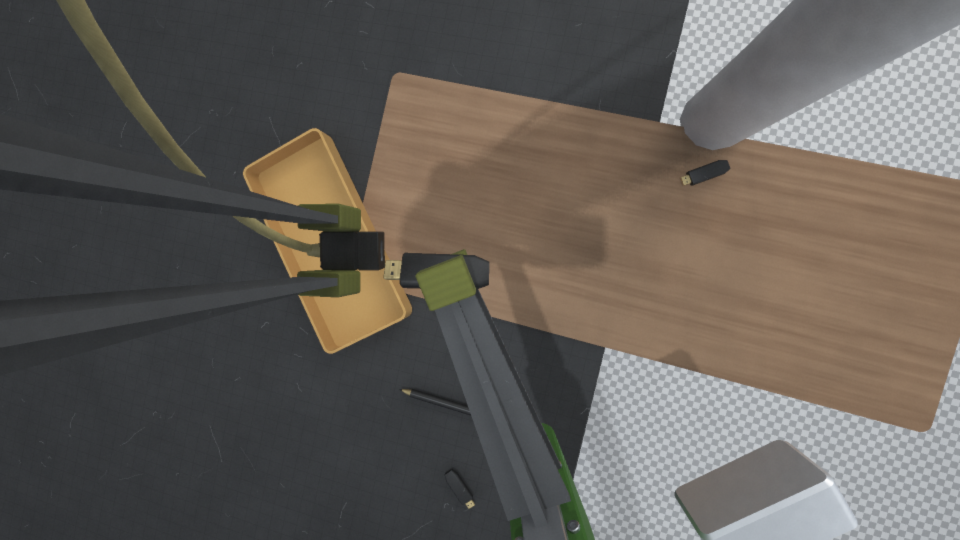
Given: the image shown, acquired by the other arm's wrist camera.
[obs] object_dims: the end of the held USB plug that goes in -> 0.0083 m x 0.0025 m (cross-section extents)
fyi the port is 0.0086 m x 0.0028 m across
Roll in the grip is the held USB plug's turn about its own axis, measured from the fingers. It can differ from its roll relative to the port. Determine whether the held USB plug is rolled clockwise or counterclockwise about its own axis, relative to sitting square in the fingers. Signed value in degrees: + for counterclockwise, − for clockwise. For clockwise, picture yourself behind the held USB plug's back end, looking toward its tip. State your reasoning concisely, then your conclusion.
Across its tip, its midline runs from [383, 279] to [386, 260]
Square in the fingers, that would run from [385, 279] to [385, 259]
So it's rolled about 29° clockwise
Answer: -29
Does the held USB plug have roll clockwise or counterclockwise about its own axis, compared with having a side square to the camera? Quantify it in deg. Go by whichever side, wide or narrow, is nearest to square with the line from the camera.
19° clockwise
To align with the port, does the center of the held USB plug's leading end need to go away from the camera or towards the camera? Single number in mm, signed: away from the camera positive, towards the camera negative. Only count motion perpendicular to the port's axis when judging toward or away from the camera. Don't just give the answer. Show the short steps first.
Tip at [385, 269], port at [381, 250]
Gap along the axis ≈ 2.0 mm
Pushed straight in, it lands at [380, 269]
Its miss has a component of 1.5 px towards the camera
Scale that way ≈ 0.71 px/mm
Offset = 1.5 / 0.71 = 2.1 mm
Answer: +2.1
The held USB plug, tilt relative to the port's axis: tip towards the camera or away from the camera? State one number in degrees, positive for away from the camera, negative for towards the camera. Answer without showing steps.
0
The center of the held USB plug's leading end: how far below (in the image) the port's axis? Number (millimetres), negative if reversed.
+7.6
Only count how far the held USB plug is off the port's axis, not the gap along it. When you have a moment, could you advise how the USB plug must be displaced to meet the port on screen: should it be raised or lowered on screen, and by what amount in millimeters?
Raised, 7.6 mm
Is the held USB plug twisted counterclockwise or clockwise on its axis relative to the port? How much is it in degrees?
25° clockwise
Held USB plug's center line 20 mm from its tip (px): [434, 271]
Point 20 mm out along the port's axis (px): [430, 250]
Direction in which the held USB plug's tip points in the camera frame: [-1.00, -0.04, 0.03]
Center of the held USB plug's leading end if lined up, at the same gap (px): [386, 250]
